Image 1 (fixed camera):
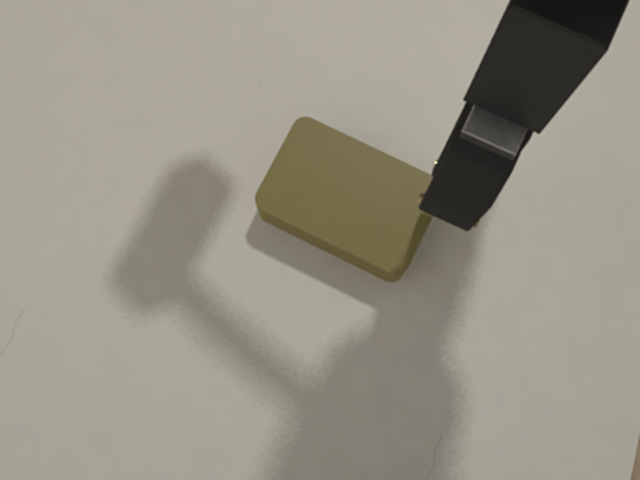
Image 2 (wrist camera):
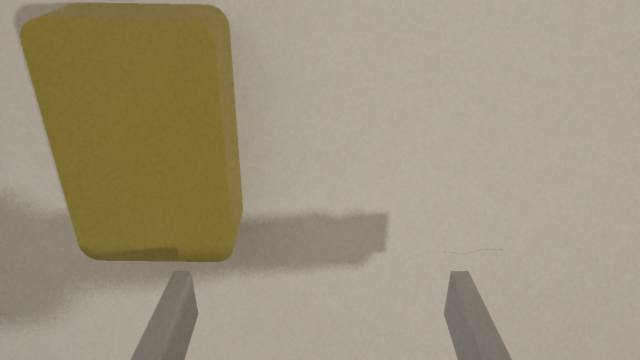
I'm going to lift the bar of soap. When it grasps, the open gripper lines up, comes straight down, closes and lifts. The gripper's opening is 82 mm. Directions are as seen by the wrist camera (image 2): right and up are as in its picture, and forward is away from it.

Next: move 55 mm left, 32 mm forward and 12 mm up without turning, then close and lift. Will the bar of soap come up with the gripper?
No

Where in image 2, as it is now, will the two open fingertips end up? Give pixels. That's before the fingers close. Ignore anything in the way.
[76, 244] and [285, 244]

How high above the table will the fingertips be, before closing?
4 mm
